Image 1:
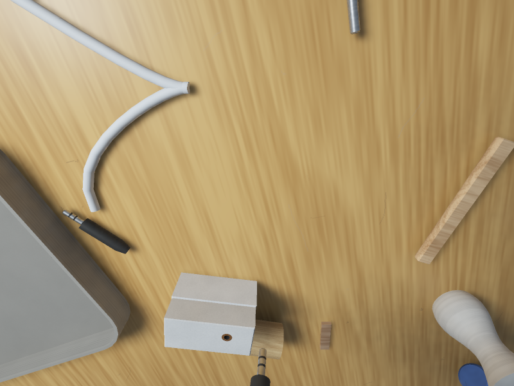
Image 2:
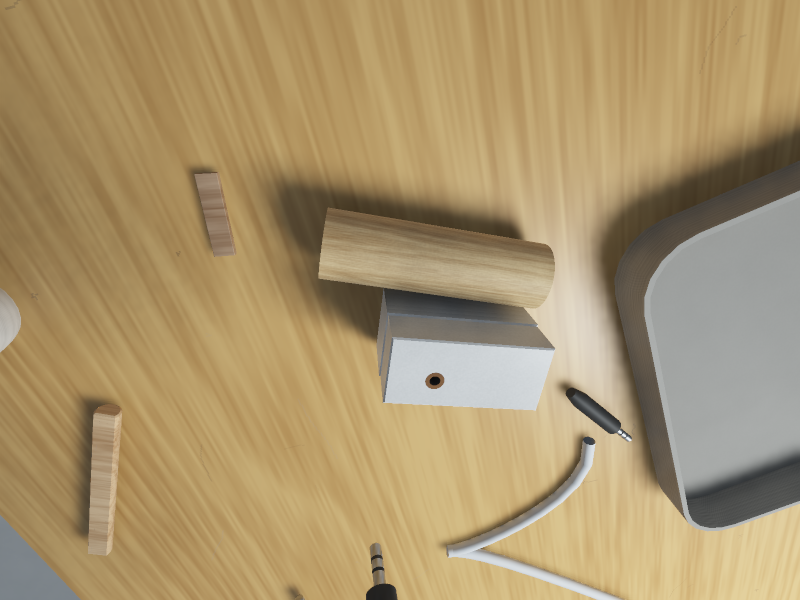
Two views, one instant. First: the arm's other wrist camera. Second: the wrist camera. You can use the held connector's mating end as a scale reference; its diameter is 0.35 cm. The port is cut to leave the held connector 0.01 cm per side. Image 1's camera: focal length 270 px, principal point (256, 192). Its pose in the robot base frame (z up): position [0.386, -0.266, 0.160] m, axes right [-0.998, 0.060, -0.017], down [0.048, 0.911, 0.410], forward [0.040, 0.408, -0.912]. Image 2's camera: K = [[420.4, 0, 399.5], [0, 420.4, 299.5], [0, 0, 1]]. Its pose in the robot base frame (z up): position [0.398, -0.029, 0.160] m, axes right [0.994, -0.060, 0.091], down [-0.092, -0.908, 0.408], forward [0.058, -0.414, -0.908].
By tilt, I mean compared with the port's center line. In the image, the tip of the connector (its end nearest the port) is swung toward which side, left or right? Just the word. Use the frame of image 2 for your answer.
left

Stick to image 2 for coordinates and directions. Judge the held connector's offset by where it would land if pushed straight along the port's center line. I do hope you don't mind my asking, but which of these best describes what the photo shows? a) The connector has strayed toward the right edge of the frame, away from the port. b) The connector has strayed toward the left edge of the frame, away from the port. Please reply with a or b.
b

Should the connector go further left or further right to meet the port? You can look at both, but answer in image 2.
right

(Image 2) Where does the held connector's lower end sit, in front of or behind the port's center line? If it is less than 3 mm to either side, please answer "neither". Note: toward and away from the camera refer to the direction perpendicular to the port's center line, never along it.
behind

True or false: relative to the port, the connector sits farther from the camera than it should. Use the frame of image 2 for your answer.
True
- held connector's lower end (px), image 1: (263, 349)
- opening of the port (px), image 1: (226, 337)
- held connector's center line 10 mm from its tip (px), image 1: (261, 371)
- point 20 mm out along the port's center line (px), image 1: (222, 369)
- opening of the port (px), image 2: (434, 380)
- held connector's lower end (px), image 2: (375, 545)
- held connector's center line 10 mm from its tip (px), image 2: (379, 578)
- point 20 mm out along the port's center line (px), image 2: (446, 420)
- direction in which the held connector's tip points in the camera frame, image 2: [-0.17, -0.40, 0.90]
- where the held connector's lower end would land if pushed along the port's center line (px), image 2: (371, 462)
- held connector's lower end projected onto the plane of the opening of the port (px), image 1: (262, 296)
